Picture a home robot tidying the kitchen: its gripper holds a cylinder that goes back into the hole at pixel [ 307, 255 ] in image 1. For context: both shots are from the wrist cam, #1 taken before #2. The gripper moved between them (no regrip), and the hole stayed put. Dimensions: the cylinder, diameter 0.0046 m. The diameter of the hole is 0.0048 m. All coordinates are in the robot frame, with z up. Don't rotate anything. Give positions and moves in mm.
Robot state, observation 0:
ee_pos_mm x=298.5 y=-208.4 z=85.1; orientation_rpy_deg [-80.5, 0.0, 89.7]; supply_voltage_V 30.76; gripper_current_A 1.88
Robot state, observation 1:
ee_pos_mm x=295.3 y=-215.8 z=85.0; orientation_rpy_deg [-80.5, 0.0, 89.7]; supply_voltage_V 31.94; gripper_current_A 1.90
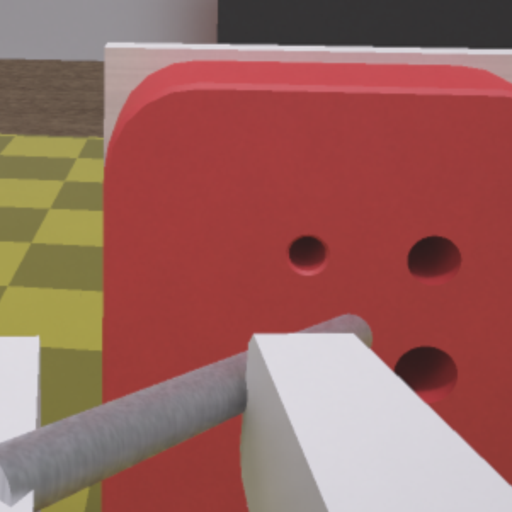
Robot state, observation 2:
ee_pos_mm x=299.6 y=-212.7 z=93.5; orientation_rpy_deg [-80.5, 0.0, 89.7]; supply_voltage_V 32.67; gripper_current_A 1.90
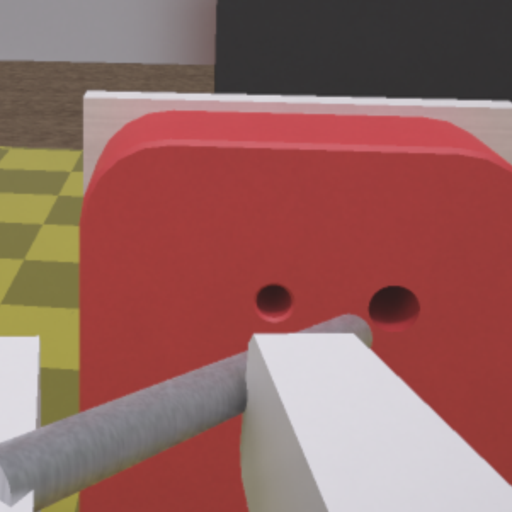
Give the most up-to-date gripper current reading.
1.90 A
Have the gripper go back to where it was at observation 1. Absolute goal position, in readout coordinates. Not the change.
x=295.3 y=-215.8 z=85.0
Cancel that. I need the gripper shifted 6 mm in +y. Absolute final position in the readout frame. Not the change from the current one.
x=299.6 y=-206.7 z=93.5
